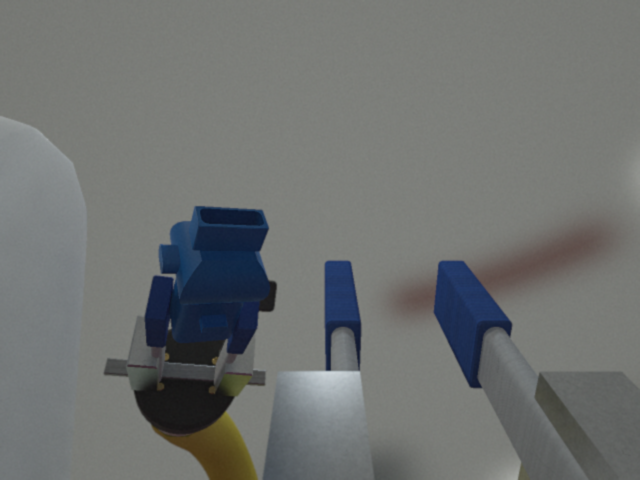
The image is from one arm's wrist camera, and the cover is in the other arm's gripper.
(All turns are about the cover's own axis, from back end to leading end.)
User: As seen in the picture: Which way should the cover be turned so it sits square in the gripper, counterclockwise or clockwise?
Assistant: clockwise

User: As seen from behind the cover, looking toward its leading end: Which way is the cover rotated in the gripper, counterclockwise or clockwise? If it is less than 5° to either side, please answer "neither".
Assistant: clockwise

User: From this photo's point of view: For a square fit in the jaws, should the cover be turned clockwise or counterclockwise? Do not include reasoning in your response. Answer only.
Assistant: clockwise
